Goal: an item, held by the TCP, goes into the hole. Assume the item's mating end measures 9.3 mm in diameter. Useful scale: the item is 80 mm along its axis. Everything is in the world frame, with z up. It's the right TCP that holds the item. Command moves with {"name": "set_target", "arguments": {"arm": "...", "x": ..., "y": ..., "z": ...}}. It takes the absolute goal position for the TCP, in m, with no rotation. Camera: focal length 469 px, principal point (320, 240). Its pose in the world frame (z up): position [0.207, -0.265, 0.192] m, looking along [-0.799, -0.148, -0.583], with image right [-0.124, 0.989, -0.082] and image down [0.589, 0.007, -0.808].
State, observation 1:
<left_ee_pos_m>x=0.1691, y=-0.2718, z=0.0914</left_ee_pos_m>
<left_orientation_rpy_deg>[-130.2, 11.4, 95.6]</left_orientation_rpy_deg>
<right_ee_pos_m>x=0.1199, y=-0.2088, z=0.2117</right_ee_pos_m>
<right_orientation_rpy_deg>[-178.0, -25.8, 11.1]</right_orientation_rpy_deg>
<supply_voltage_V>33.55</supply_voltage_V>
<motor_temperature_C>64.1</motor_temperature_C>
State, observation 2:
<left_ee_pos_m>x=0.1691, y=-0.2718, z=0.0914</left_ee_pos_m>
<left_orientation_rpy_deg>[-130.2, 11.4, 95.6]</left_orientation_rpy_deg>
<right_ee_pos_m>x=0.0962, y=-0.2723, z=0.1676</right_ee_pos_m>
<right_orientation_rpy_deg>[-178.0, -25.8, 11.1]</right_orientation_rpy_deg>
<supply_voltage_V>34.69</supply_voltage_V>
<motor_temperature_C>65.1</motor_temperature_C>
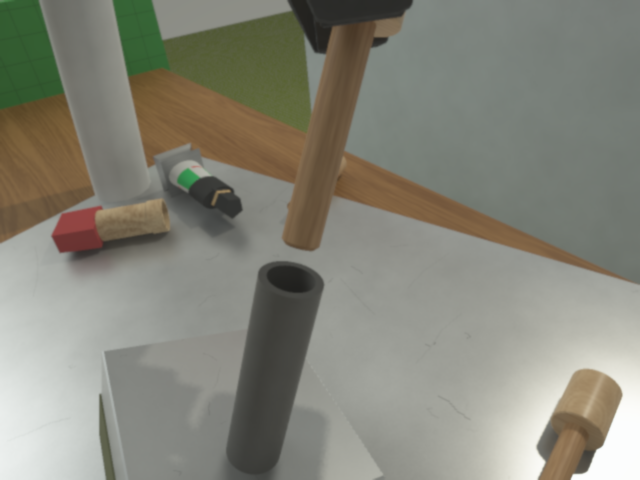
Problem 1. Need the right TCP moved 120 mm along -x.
{"name": "set_target", "arguments": {"arm": "right", "x": -0.0238, "y": -0.2723, "z": 0.1676}}
